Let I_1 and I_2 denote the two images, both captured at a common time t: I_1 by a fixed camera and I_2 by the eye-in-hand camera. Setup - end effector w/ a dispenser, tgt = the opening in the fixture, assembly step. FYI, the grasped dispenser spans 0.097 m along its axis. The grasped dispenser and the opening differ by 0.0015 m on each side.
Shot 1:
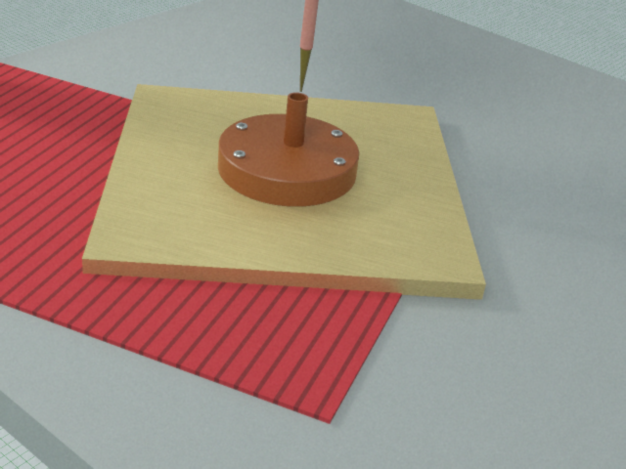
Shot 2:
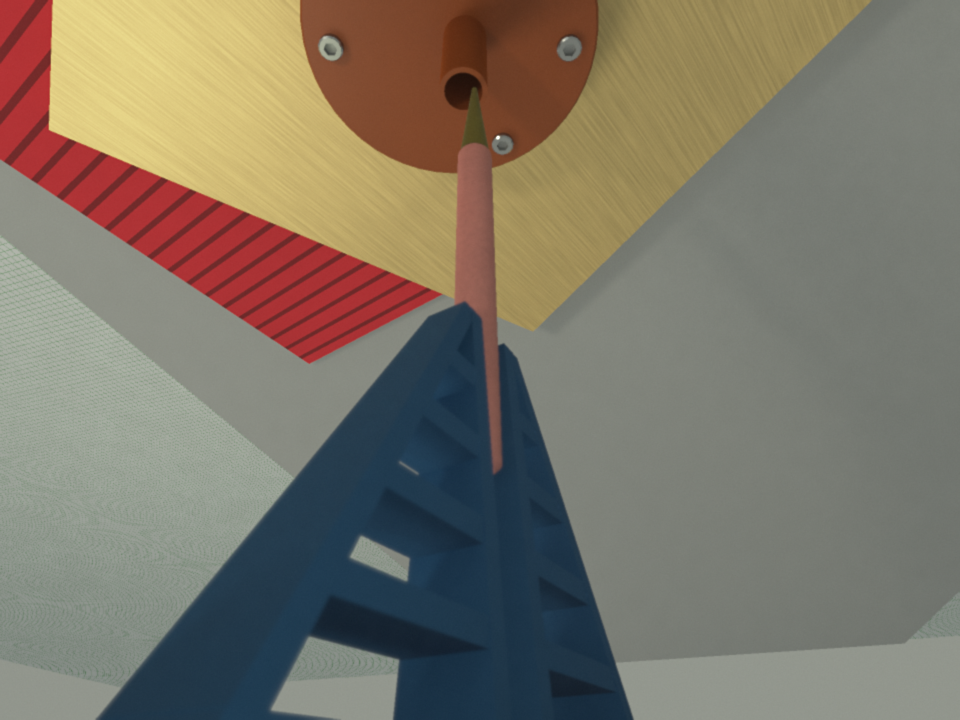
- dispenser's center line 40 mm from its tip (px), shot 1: (309, 22)
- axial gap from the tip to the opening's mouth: 2 mm
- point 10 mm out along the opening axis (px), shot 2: (462, 113)

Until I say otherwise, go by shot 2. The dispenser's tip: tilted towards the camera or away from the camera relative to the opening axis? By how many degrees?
towards, 2 degrees

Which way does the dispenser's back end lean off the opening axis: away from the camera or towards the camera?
away
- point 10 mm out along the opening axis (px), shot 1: (299, 80)
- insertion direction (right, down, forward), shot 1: [-0.10, 0.83, 0.56]

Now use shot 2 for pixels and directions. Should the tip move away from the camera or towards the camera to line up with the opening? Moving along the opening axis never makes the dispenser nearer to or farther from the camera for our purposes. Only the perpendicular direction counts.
away

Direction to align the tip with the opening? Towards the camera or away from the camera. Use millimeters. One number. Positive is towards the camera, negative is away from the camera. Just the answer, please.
-2
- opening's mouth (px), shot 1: (297, 96)
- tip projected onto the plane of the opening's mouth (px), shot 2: (474, 85)
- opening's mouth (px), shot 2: (463, 91)
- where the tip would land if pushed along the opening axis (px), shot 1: (300, 95)
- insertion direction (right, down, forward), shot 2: [0.00, -0.79, 0.62]
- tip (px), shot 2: (474, 89)
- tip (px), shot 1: (300, 91)
